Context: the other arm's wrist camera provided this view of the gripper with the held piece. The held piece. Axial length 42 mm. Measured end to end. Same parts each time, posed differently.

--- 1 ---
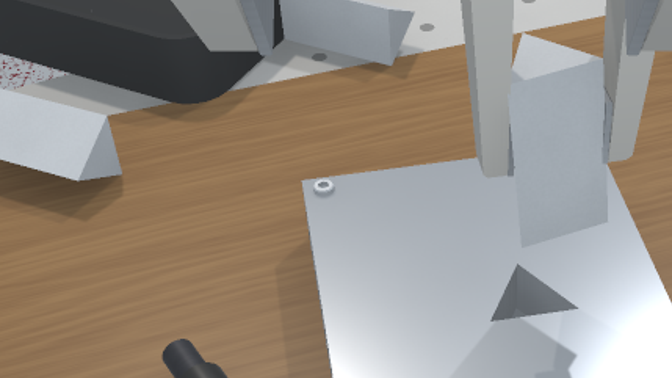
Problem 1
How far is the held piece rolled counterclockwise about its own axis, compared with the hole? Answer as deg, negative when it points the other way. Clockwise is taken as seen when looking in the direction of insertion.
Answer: 8

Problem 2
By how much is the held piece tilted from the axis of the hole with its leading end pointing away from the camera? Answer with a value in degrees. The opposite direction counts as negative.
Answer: -2
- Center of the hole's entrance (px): (528, 297)

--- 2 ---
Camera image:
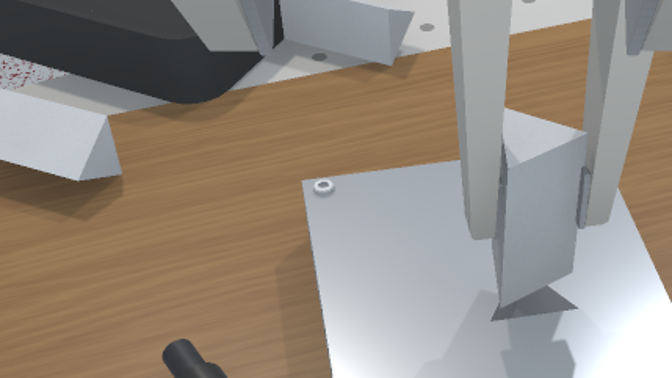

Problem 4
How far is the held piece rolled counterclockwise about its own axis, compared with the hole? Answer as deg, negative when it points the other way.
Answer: 24

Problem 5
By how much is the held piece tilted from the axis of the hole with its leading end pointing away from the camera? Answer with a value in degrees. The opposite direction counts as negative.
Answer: 3
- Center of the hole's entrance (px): (528, 297)

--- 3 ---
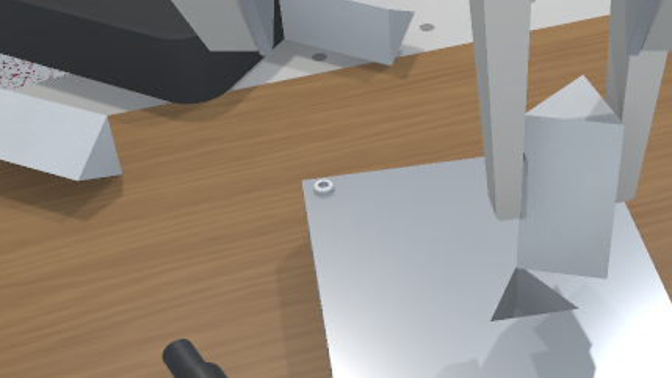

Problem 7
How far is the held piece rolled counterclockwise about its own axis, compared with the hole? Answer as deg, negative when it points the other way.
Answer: -21

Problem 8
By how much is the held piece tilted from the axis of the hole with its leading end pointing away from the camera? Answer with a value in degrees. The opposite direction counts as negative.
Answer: -2
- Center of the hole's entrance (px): (528, 297)

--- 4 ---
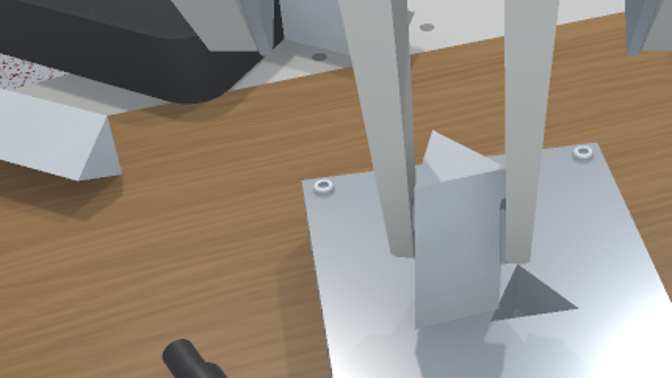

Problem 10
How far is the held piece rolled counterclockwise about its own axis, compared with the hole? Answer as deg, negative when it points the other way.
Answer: 10

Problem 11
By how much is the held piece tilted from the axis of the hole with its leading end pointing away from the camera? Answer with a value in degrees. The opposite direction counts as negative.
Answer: 0
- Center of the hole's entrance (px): (528, 297)

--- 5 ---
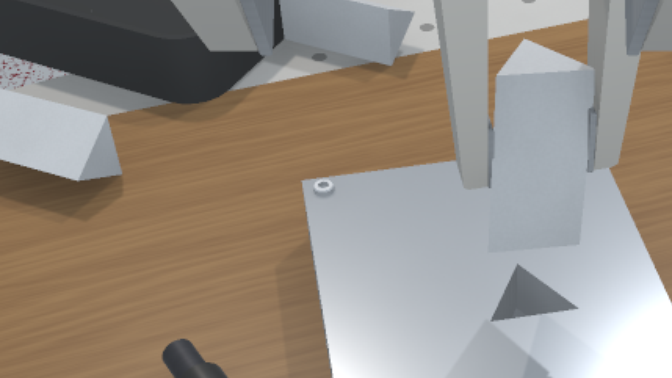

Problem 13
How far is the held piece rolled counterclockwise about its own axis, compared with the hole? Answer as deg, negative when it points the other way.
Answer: 1

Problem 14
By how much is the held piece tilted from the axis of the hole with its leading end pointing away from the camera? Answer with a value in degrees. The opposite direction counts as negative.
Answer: -9
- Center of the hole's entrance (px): (528, 297)

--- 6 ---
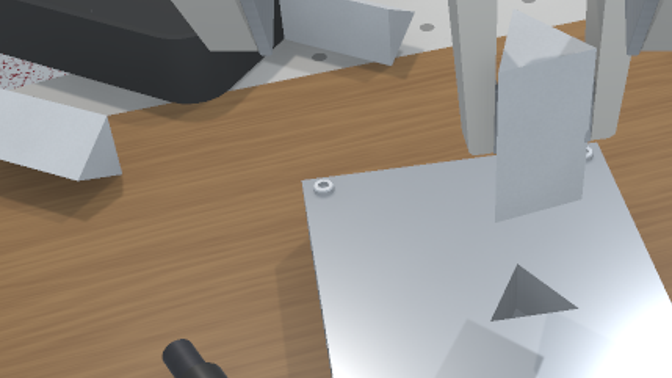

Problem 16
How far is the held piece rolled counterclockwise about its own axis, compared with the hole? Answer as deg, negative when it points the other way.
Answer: 9

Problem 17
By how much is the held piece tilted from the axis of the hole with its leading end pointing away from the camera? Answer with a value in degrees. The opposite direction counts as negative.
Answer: 6
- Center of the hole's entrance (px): (528, 297)

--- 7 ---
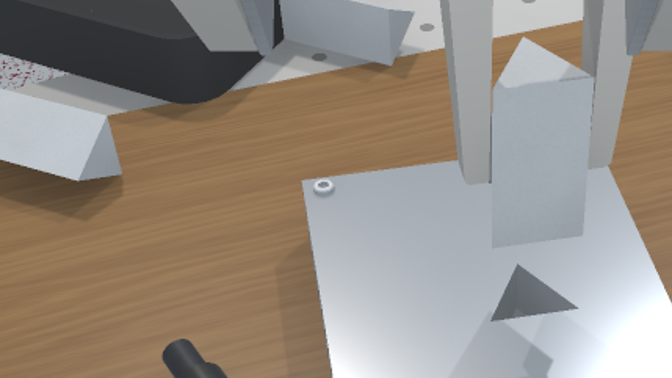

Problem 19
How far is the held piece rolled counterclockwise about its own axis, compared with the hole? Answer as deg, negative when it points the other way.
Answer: 0

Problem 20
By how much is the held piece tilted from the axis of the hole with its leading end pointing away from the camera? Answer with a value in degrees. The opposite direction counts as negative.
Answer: 0
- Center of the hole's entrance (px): (528, 297)
